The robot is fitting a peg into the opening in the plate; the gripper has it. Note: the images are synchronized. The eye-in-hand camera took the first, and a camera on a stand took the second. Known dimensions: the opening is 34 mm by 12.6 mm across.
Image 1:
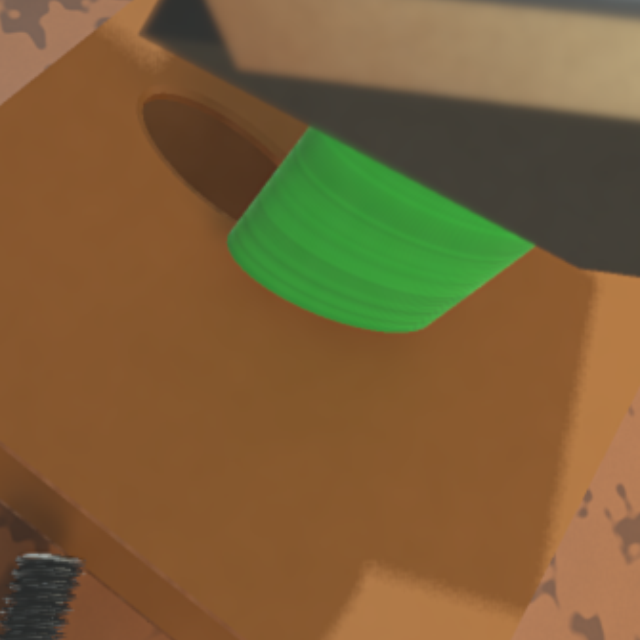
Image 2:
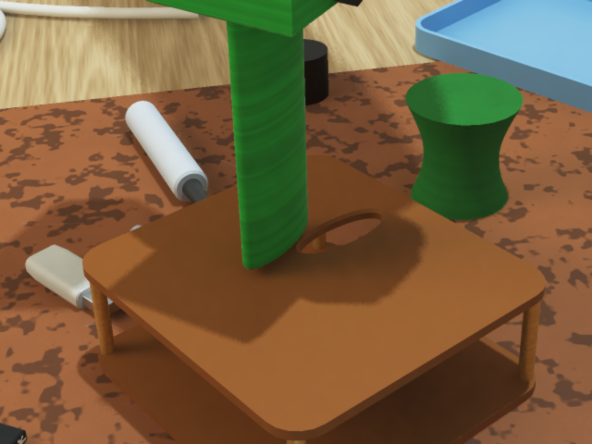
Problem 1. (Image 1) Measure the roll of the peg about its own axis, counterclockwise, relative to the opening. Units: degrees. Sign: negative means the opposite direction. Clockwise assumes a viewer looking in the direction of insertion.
19
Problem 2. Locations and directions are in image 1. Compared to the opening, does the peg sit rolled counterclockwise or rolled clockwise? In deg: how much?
Counterclockwise, 19°
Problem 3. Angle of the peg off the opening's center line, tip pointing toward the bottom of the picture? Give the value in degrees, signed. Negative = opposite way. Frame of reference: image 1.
1
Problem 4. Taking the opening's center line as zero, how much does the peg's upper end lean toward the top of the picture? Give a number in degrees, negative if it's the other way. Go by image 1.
1
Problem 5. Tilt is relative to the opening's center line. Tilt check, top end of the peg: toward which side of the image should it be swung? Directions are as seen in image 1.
Left
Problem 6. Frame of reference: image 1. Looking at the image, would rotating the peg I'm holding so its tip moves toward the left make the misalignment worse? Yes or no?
Yes
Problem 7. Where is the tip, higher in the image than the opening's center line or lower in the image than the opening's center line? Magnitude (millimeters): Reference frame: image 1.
Lower, 16 mm
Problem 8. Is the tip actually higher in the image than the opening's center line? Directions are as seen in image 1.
No
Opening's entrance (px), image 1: [233, 165]
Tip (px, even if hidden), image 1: [331, 279]
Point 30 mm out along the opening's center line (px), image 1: [281, 81]
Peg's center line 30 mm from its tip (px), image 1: [406, 207]
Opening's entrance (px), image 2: [341, 230]
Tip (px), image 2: [276, 242]
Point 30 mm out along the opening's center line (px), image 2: [339, 149]
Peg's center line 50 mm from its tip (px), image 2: [269, 103]
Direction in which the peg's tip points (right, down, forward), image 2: [0.03, 0.82, 0.58]
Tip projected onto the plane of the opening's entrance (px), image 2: [276, 250]
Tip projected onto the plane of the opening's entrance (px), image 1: [326, 285]
